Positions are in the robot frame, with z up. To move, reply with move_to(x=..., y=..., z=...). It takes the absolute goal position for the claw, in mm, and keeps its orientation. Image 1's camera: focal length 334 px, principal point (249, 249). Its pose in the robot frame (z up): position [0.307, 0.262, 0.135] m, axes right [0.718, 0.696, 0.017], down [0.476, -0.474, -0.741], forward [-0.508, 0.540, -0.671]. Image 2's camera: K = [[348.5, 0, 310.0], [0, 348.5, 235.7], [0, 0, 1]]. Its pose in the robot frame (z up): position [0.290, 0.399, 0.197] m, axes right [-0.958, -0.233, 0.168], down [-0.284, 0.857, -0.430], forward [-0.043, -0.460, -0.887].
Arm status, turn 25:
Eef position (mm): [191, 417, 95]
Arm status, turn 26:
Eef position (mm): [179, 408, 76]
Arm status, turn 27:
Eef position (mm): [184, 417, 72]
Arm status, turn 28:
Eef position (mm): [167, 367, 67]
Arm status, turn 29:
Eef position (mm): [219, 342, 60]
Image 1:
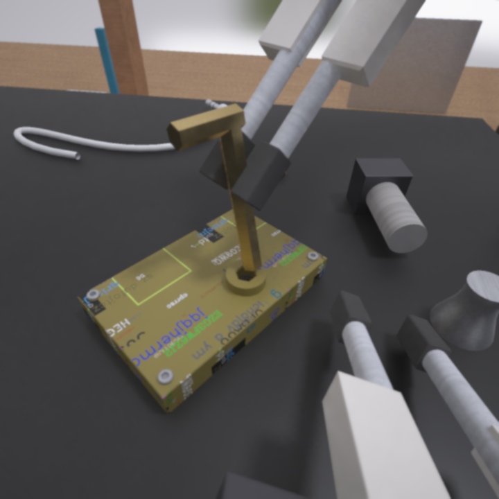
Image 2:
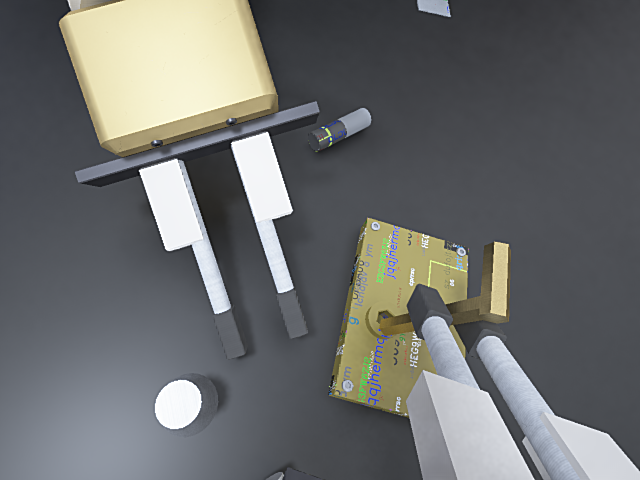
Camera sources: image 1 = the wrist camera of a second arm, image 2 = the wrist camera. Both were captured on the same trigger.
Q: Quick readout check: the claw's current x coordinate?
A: 219
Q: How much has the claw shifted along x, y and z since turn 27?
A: [35, -75, -12]
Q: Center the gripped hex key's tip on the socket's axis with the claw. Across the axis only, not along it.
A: move_to(x=219, y=337, z=60)
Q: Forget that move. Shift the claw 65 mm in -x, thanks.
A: move_to(x=154, y=342, z=60)
